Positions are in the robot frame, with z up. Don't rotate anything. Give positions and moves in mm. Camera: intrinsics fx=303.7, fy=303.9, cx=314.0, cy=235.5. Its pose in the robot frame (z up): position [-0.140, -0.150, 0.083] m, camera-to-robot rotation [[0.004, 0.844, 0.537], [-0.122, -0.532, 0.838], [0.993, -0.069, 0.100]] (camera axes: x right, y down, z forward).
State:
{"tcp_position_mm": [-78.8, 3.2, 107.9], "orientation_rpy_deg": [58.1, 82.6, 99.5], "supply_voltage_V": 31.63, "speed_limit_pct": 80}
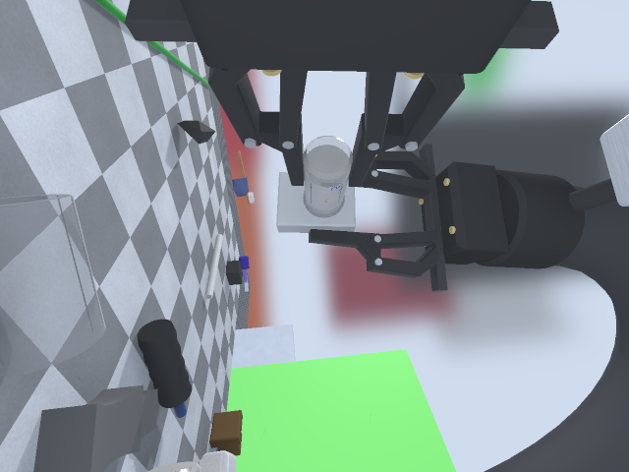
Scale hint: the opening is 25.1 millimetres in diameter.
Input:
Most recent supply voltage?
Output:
31.63 V
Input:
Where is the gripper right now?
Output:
[-78.8, 3.2, 107.9]
